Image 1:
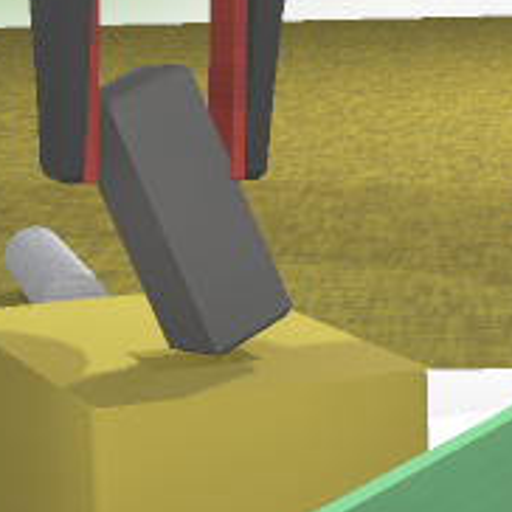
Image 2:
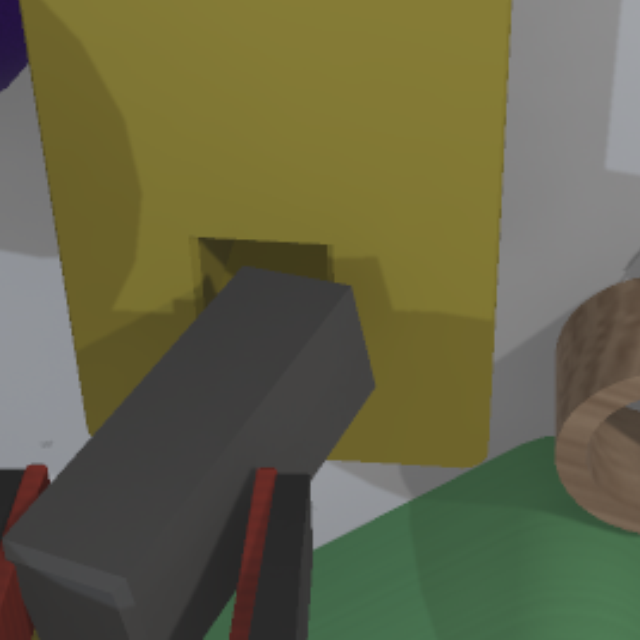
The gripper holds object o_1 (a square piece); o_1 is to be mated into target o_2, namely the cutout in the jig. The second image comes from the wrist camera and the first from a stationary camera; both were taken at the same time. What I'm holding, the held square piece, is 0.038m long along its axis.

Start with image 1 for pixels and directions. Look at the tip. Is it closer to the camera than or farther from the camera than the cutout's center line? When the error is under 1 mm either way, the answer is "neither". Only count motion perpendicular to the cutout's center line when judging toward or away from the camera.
Farther
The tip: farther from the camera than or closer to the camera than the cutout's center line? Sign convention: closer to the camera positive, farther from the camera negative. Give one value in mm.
-1
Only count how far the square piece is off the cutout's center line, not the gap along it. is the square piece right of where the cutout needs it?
yes
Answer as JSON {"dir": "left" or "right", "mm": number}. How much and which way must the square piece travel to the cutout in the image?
{"dir": "left", "mm": 6}
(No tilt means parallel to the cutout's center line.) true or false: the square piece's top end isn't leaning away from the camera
true
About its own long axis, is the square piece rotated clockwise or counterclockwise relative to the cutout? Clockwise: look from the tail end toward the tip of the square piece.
Counterclockwise
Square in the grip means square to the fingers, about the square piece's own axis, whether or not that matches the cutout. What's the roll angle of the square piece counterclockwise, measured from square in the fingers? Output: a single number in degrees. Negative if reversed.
+12
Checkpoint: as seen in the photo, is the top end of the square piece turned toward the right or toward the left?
left
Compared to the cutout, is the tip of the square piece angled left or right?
Right.
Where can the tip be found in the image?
(233, 333)
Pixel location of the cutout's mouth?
(192, 356)
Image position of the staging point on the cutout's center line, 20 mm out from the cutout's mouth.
(187, 209)
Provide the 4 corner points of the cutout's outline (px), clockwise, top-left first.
(130, 353), (223, 342), (256, 359), (160, 370)
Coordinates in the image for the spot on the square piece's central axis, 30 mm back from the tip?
(146, 135)
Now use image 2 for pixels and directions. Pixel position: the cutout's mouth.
(263, 294)
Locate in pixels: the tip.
(314, 320)
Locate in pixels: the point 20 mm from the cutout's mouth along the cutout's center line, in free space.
(223, 449)
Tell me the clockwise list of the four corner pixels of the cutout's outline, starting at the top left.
(196, 242), (325, 249), (328, 344), (205, 337)
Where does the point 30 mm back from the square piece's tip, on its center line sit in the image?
(135, 549)
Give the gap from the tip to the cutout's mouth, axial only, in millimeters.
3 mm
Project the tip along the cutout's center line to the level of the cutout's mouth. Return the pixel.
(318, 301)
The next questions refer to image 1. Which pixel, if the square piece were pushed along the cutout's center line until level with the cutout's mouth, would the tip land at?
(234, 352)
